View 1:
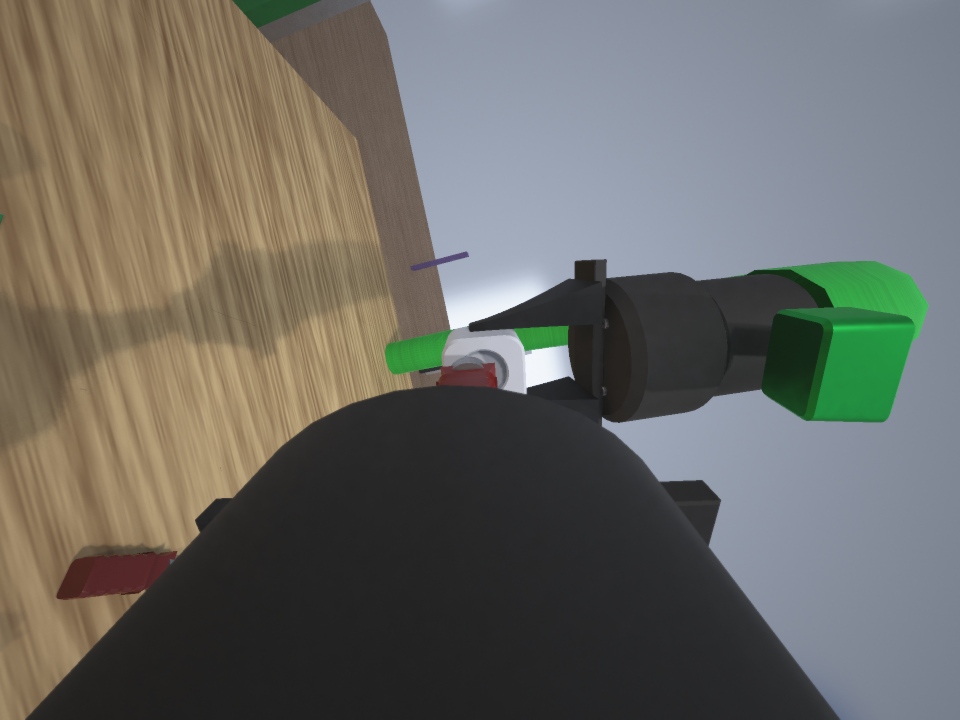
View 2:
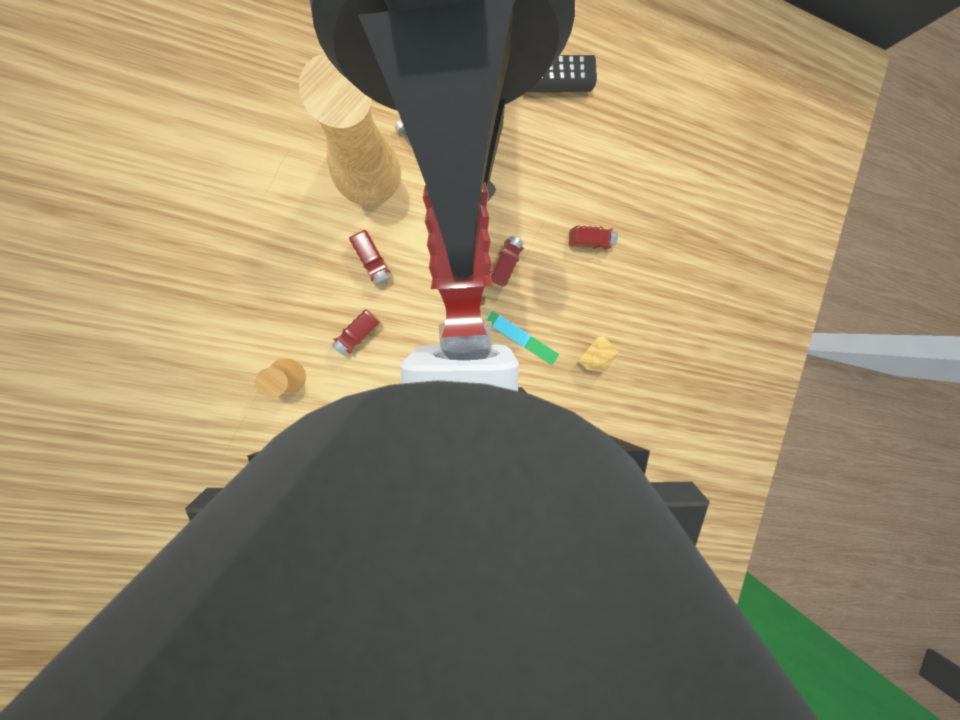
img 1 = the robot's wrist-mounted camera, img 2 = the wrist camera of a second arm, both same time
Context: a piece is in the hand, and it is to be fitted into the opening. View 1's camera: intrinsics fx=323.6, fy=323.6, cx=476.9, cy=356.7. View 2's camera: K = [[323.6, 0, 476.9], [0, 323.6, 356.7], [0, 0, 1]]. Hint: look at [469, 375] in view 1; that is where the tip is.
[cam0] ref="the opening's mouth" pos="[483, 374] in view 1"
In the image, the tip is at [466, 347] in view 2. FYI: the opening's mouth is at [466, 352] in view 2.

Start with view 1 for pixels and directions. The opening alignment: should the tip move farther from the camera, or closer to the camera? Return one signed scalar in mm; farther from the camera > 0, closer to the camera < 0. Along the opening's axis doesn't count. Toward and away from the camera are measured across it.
-0.6

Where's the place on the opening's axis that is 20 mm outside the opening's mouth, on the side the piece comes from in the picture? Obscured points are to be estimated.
[484, 391]

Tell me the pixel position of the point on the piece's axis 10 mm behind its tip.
[468, 385]

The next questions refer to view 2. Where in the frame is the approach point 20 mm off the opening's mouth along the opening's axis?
[465, 293]

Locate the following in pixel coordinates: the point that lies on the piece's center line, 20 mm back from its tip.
[462, 291]

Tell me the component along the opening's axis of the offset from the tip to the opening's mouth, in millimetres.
0.6 mm

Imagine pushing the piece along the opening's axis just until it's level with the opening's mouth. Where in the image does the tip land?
[466, 349]

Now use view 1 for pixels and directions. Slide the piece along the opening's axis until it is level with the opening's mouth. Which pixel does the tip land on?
[469, 375]

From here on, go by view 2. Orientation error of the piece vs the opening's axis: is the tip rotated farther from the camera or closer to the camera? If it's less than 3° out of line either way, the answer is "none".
none
